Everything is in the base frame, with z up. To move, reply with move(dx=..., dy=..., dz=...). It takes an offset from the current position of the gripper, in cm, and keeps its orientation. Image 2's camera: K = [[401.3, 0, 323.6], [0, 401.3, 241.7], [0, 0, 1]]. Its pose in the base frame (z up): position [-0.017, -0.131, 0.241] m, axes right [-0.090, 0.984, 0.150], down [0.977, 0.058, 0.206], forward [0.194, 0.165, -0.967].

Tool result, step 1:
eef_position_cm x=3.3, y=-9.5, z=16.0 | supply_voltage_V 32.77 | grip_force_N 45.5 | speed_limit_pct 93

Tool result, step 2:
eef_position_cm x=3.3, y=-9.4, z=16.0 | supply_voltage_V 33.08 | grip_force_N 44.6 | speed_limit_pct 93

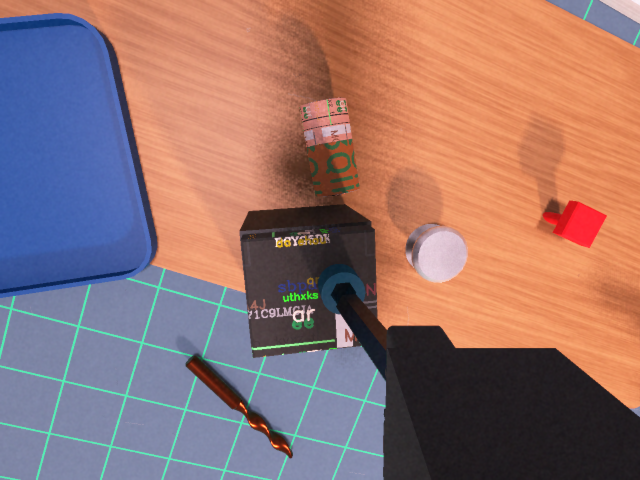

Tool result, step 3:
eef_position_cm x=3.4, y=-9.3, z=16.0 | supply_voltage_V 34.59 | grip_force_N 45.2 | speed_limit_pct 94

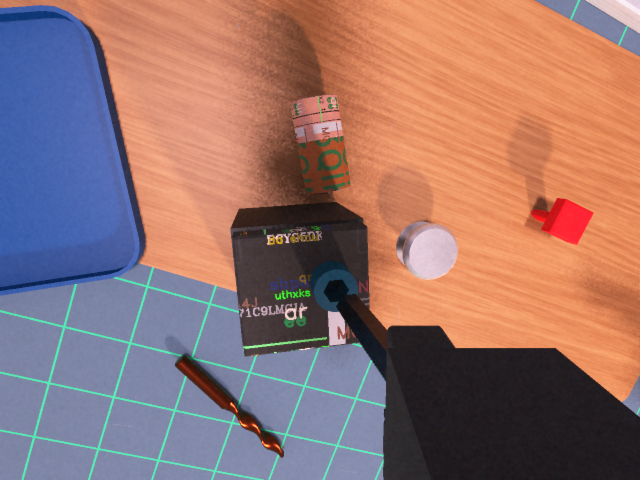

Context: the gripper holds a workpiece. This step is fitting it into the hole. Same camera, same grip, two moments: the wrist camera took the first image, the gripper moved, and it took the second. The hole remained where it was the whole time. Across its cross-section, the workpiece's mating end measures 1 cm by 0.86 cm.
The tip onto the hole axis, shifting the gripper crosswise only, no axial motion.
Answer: move(dx=-0.2, dy=-0.3, dz=0.0)
